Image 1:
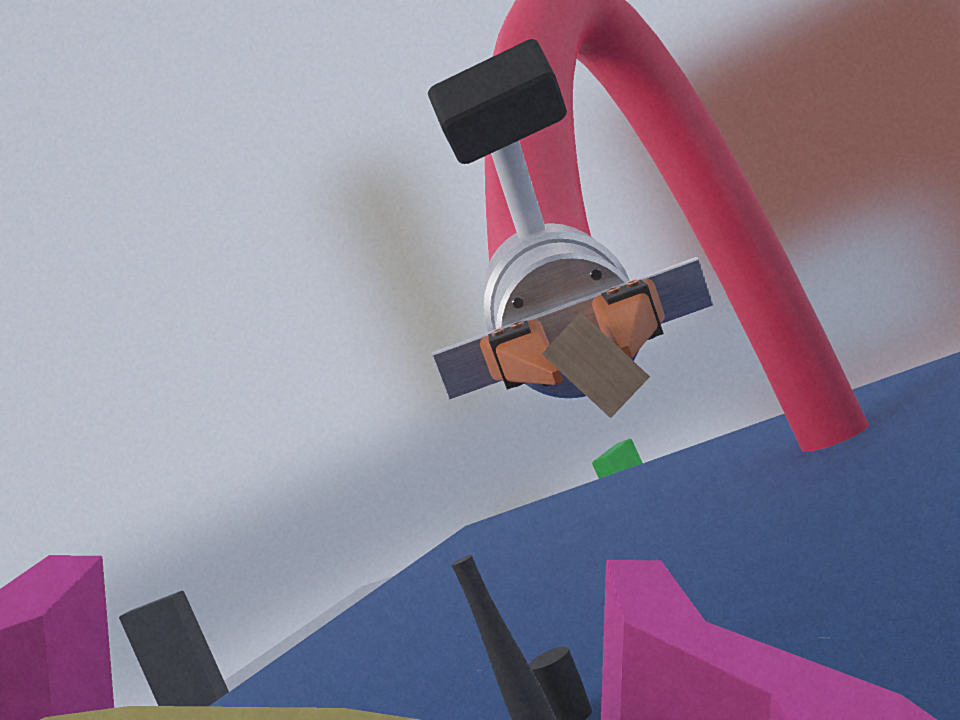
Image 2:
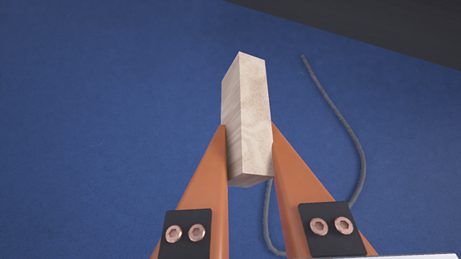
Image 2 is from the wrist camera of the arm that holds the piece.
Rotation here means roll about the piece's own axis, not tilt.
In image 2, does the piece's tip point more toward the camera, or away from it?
away

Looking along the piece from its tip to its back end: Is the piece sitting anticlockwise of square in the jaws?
yes

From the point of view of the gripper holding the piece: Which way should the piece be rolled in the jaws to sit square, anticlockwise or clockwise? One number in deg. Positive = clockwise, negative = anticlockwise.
-27

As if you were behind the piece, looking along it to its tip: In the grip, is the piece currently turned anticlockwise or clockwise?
clockwise
